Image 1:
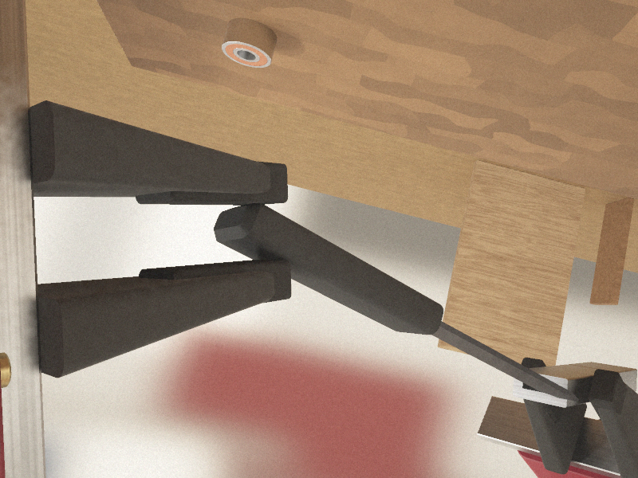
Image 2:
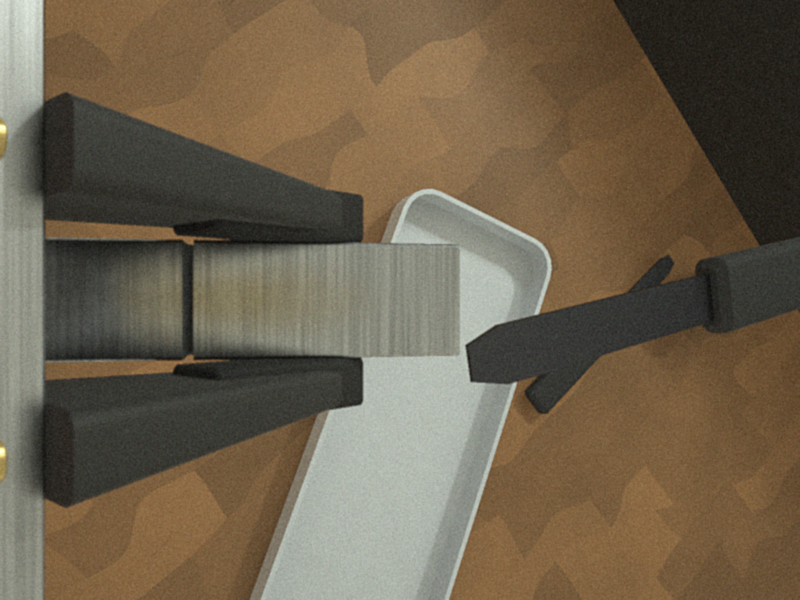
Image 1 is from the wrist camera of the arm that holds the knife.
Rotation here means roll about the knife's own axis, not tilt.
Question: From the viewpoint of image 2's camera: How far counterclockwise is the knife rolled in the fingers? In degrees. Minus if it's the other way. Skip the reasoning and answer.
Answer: -4

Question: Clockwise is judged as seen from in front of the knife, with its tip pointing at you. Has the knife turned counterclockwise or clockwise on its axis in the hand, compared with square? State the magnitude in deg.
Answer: clockwise, 4 degrees
